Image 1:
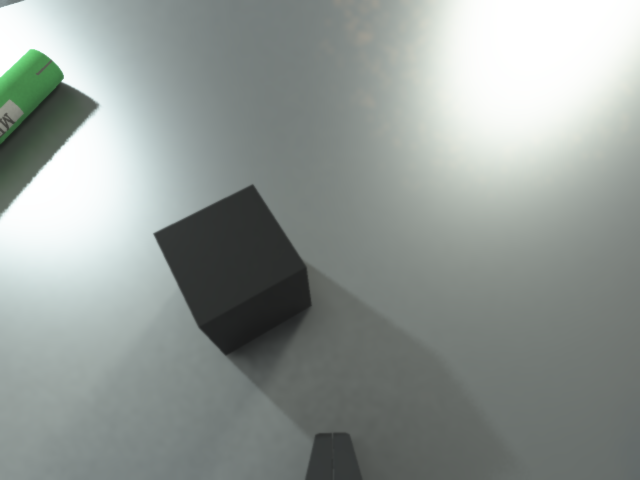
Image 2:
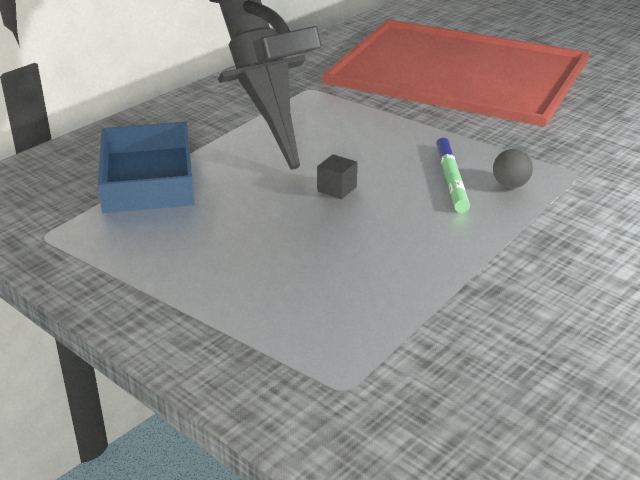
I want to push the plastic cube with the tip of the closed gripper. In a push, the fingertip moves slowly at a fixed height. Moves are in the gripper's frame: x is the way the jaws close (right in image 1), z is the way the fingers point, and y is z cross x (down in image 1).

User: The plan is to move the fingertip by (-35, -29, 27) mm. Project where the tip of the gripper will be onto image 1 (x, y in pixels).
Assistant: (215, 306)

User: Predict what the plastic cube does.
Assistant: It slides, and turns clockwise by about 35° (seen from above).
